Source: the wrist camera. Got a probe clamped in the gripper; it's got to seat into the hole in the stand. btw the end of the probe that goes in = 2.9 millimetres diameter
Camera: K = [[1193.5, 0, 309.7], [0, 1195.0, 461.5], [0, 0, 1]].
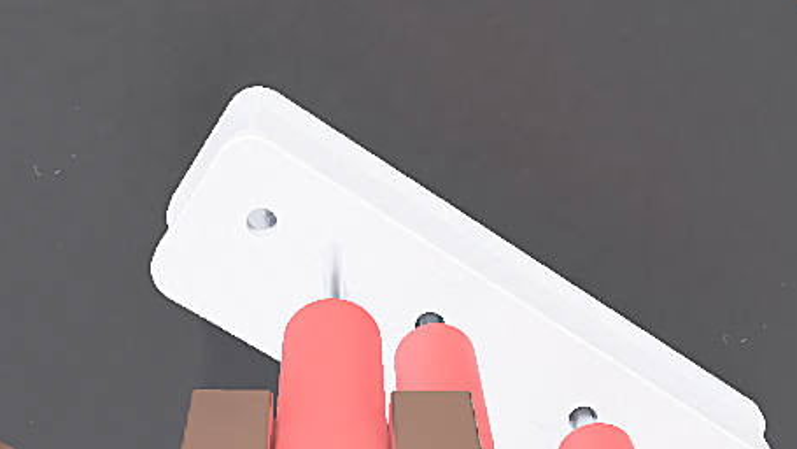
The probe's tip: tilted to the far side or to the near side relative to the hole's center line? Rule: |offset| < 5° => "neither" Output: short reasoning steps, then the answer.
Tip at [332, 238]
50 mm back along its center line: [331, 431]
If it were straight, that would be at [332, 431]
The difference has a component of 0.1 px to the far side
At about 8.11 px/mm, that's 0.1 / 8.11 = 0.0 mm
Its rear end leans asin(0.0 / 50) = 0° that way
Answer: neither
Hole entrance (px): [261, 222]
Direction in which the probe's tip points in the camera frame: [0.02, -0.56, 0.83]
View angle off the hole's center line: 23°
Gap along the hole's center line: 5.3 mm
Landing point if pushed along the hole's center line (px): [332, 224]
